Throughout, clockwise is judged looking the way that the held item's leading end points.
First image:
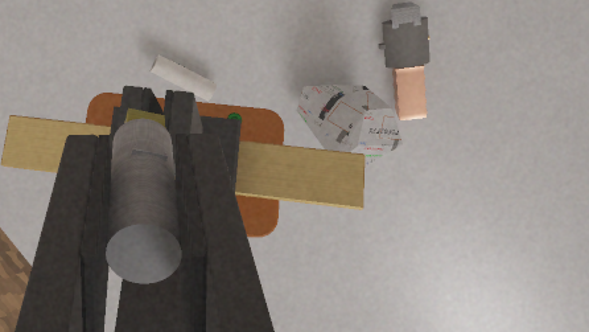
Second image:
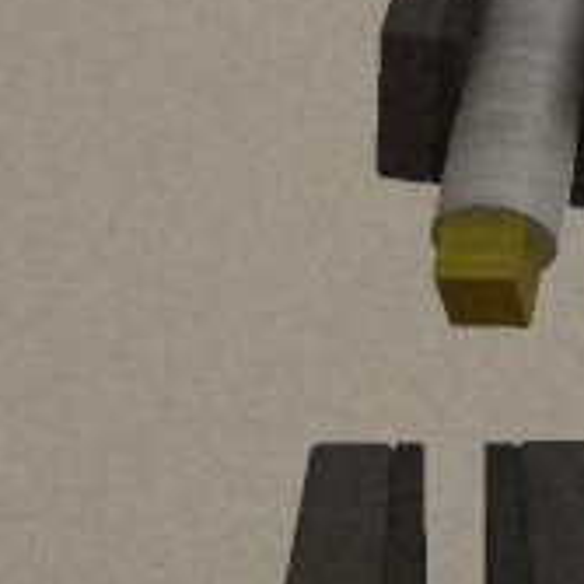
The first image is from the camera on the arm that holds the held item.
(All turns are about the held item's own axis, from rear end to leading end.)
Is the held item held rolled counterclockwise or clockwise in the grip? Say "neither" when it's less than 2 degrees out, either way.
clockwise
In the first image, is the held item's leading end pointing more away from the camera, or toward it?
away
